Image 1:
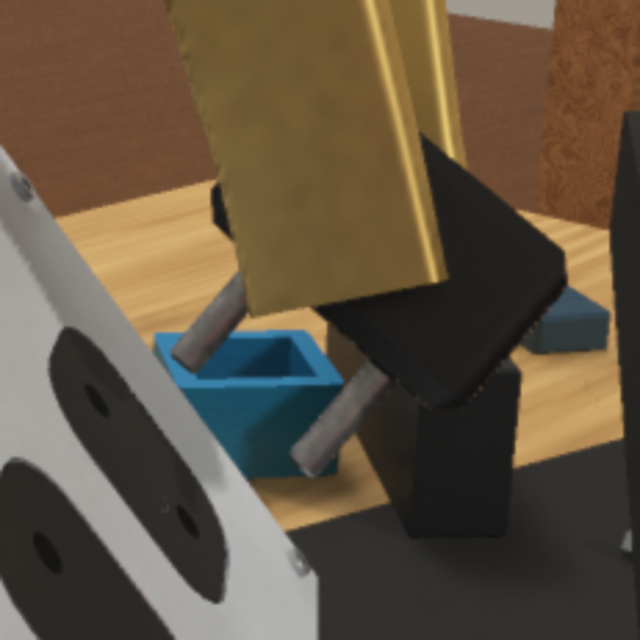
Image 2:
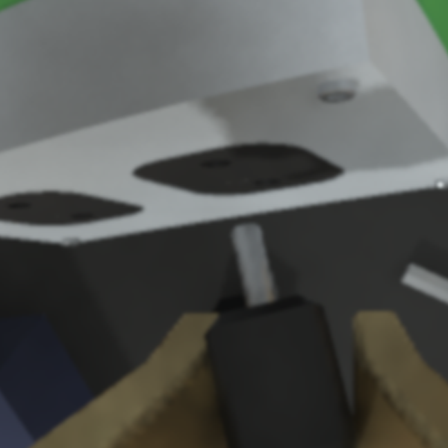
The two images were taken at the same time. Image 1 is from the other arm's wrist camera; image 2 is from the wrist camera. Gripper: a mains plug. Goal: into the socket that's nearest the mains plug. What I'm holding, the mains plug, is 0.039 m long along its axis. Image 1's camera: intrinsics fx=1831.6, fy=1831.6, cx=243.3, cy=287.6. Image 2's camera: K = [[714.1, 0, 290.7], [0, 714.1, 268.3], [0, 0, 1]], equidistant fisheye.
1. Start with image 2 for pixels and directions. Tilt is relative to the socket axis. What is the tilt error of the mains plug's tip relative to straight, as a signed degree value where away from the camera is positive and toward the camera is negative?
+19°
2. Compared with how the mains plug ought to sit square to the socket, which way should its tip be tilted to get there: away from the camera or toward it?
Toward it
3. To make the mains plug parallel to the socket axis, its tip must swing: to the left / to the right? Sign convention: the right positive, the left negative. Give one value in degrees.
+8
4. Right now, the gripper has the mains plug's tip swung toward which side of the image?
Left
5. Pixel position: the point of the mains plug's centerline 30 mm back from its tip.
(294, 428)
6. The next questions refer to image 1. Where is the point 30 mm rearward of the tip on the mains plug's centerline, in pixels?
(402, 226)
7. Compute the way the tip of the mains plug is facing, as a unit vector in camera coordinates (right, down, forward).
[-0.65, 0.76, -0.01]
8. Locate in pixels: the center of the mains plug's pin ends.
(239, 416)
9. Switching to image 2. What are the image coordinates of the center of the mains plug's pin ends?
(253, 252)
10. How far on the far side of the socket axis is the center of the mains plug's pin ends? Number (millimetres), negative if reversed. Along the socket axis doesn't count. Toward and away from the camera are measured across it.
+1.5
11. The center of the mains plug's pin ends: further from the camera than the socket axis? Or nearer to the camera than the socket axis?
further
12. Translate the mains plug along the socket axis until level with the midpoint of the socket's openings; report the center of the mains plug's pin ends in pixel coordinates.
(247, 175)
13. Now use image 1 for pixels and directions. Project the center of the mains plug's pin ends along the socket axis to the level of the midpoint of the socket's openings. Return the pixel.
(150, 472)
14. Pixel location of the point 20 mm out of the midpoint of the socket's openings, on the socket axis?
(279, 375)
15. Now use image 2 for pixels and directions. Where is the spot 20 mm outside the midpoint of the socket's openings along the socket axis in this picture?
(253, 293)
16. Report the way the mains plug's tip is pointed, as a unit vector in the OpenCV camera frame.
[-0.22, -0.89, 0.39]
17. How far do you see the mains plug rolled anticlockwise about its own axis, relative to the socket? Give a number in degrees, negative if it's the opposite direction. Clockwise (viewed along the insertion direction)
-21
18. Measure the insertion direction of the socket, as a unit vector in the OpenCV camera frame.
[-0.08, -0.99, 0.08]
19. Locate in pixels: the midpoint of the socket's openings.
(243, 173)
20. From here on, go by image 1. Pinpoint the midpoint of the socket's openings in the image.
(143, 462)
